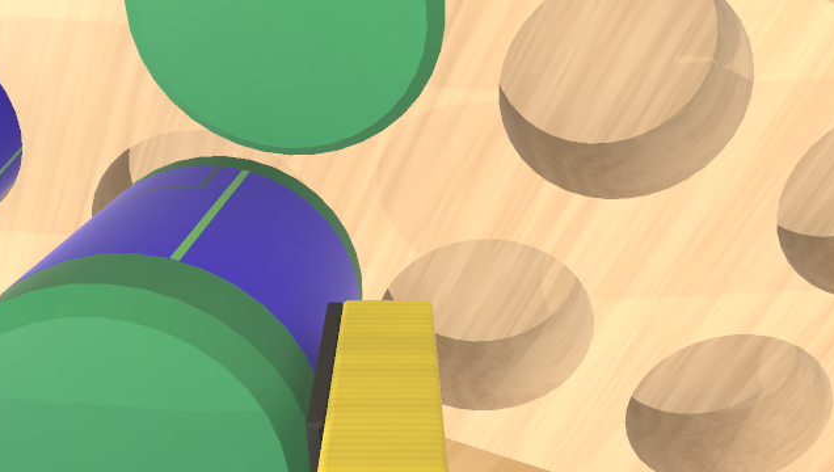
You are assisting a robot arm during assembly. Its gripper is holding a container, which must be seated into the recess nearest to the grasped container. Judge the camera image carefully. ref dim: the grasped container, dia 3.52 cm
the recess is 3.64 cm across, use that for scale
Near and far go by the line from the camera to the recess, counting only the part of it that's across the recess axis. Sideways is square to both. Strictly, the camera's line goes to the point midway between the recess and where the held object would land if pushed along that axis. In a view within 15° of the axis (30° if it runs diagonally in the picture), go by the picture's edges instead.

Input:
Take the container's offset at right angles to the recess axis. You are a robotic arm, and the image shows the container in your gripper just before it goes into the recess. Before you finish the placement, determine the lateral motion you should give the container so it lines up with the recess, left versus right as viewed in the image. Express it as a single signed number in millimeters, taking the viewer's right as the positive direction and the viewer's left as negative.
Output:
-5.1 mm
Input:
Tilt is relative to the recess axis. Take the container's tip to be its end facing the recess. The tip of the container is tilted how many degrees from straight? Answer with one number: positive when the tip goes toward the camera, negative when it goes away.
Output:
-12°
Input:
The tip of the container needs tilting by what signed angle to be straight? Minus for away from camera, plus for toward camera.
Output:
+12°
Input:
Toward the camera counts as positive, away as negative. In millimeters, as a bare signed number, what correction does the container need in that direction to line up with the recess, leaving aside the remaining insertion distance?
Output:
-9.7
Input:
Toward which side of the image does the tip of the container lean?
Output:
Right
